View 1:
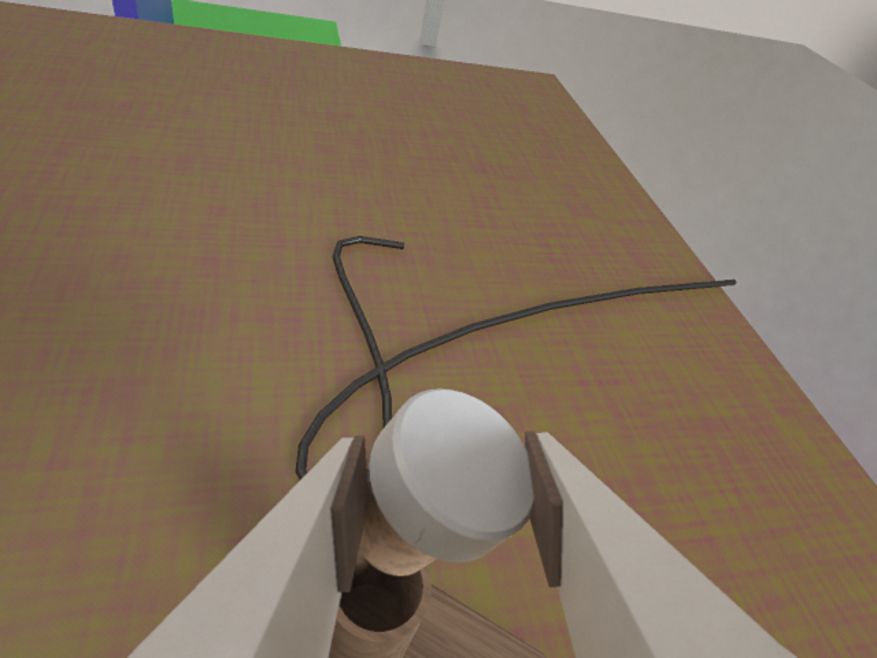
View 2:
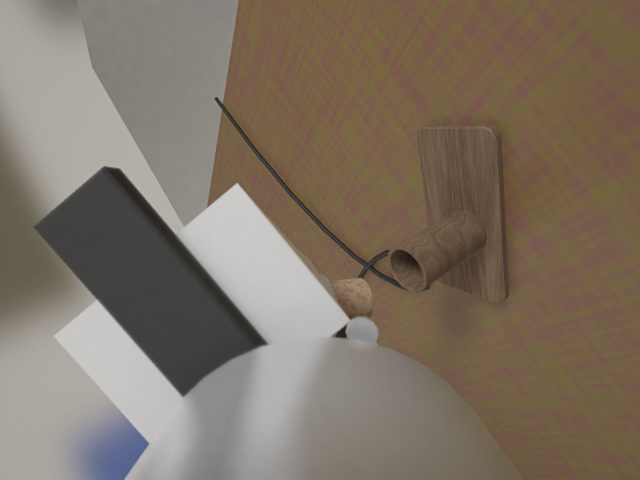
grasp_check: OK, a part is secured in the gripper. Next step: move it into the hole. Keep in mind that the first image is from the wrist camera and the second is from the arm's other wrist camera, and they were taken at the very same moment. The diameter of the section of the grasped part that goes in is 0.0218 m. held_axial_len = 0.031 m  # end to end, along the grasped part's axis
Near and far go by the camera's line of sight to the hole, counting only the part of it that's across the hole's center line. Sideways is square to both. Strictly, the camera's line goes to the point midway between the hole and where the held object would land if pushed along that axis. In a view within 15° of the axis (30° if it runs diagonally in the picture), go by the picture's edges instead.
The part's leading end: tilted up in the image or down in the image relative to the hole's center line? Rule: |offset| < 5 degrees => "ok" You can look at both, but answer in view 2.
Down

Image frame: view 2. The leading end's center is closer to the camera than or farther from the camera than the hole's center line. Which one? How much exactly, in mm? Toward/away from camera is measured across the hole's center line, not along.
Farther, 0.6 mm

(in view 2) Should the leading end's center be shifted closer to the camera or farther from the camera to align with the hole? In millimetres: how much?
Closer, 0.6 mm

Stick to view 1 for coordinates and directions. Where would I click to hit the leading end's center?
(394, 527)

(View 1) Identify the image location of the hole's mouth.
(380, 584)

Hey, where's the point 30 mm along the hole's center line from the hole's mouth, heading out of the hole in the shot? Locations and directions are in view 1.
(397, 531)

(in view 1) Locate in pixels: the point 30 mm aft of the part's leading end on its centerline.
(467, 458)

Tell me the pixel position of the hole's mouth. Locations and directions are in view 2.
(406, 269)

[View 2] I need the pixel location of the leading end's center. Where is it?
(362, 298)

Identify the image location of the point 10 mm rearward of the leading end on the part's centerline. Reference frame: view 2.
(343, 302)

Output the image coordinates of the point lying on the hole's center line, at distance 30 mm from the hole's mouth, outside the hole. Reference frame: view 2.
(363, 296)

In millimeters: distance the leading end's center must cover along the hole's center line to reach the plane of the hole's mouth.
30.8 mm

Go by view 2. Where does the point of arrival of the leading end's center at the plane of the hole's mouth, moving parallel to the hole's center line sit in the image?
(406, 270)

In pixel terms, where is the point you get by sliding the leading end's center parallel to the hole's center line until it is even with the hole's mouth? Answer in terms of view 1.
(377, 582)
